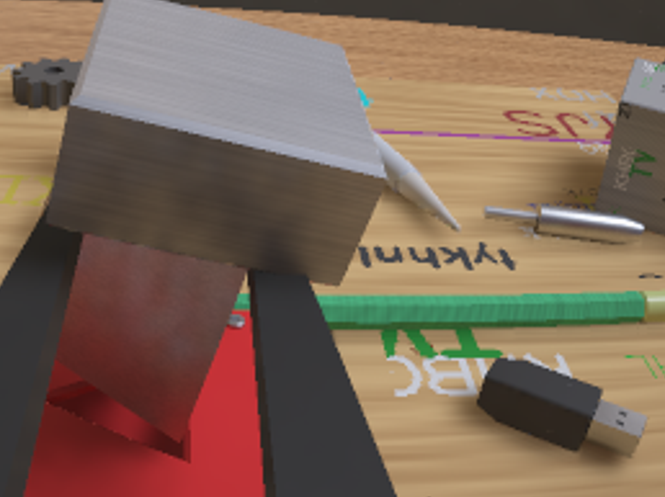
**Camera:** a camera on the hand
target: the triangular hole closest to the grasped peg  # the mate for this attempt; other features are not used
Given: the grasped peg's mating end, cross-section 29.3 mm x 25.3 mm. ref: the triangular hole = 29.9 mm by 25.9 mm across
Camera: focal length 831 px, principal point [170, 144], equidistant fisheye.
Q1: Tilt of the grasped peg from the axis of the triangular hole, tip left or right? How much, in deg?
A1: Left, 12 degrees

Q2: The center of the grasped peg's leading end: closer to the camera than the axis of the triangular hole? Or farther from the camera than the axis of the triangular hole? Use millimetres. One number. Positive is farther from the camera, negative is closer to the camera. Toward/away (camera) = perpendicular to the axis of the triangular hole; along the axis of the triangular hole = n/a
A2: -0.1

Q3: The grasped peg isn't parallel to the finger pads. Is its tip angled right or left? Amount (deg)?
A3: Left, 13 degrees

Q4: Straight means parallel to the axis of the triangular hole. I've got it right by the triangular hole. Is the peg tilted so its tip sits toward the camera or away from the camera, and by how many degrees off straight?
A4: Tip away from the camera, 7°

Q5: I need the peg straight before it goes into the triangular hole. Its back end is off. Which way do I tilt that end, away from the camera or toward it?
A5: Away from the camera.

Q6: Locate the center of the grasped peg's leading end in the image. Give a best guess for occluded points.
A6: [135, 376]

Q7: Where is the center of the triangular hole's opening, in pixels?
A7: [136, 399]

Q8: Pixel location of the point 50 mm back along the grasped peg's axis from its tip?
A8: [208, 141]

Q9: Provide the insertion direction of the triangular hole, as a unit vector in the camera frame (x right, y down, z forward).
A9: [-0.02, 0.92, 0.40]

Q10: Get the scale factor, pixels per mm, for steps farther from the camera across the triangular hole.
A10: 3.6

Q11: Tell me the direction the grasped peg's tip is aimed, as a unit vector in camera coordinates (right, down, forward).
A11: [-0.24, 0.84, 0.49]

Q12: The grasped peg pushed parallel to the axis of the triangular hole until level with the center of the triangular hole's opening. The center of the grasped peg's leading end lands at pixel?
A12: [135, 399]

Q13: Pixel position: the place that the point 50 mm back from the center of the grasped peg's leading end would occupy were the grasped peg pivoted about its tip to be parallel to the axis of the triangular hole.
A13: [135, 116]

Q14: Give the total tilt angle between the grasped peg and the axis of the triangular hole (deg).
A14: 14 degrees
